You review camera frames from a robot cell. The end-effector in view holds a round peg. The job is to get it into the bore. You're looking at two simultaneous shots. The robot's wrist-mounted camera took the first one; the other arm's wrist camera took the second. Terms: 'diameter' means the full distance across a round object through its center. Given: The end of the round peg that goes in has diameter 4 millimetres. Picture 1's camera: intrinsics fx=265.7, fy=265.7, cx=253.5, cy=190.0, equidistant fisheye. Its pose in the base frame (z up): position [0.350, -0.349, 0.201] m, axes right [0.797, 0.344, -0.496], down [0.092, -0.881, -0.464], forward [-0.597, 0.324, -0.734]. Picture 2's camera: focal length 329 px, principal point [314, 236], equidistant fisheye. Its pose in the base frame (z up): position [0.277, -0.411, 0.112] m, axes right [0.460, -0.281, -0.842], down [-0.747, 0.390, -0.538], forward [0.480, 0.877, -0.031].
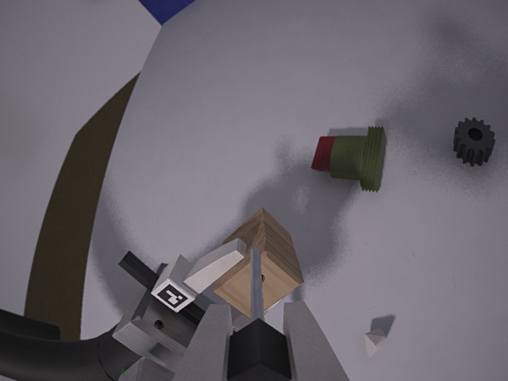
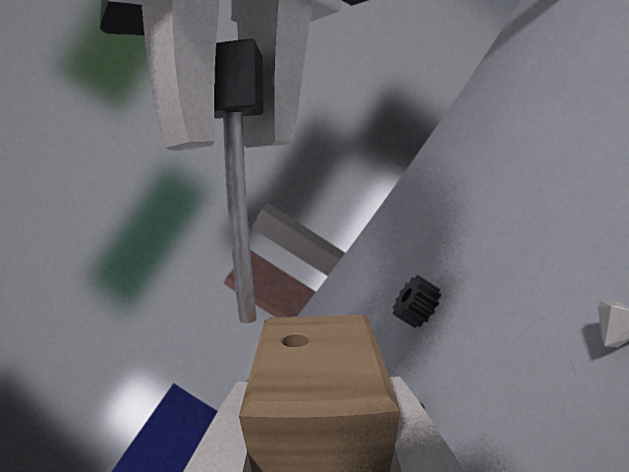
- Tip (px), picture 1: [255, 251]
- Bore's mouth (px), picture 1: [258, 279]
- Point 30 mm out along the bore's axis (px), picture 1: [261, 330]
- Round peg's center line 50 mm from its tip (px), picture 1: [258, 351]
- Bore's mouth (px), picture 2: [295, 339]
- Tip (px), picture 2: [247, 319]
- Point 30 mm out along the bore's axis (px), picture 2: [287, 188]
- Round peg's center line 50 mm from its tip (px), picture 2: [232, 89]
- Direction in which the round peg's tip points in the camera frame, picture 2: [0.03, 0.97, 0.23]
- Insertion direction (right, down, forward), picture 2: [0.03, 0.97, 0.23]
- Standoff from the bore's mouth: 0.3 mm
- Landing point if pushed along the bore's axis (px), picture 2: [248, 320]
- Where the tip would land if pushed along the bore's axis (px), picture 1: [255, 251]
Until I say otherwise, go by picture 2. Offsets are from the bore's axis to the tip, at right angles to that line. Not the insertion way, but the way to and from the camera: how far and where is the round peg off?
10.2 mm too far from the camera
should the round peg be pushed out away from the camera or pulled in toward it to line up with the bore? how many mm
pulled in toward the camera, 10.2 mm
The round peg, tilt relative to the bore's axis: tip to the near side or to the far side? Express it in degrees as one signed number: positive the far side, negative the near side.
0.0
